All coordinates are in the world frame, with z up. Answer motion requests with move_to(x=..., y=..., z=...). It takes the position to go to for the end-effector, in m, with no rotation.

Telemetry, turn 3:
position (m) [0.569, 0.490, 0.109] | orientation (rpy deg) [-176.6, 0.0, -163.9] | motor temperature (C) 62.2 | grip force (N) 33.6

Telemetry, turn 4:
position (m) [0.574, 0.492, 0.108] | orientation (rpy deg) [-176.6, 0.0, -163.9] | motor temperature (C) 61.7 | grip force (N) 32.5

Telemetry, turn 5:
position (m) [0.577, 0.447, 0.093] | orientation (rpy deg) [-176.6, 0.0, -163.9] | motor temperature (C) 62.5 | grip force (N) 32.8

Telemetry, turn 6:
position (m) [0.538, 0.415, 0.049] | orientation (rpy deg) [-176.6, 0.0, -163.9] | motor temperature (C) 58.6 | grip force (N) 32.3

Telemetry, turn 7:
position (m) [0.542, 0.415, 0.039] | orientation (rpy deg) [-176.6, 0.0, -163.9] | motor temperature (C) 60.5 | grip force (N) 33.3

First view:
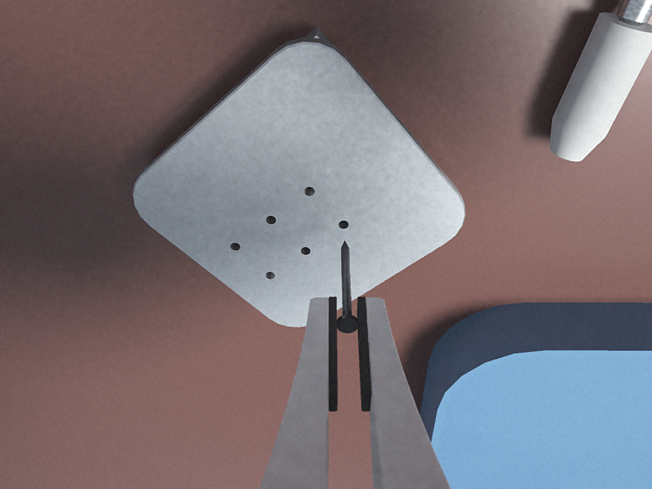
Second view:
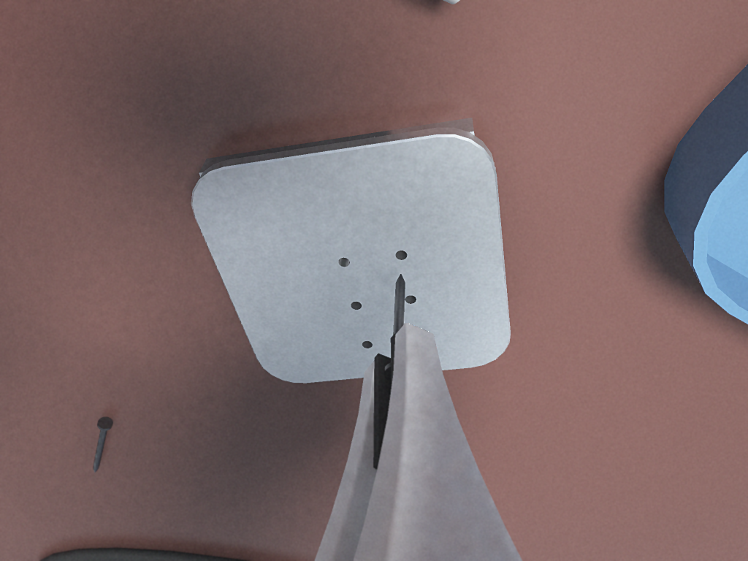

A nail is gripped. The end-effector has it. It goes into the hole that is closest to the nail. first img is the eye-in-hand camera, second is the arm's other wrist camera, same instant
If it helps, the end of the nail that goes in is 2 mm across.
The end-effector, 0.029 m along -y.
move_to(x=0.542, y=0.386, z=0.039)
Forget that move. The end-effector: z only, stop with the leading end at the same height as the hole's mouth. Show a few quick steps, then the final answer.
Now at [0.542, 0.415, 0.039]
Move by [0.000, 0.000, -0.007]
x: 0.542 + 0.000 = 0.542
y: 0.415 + 0.000 = 0.415
z: 0.039 - 0.007 = 0.032
So: move_to(x=0.542, y=0.415, z=0.032)
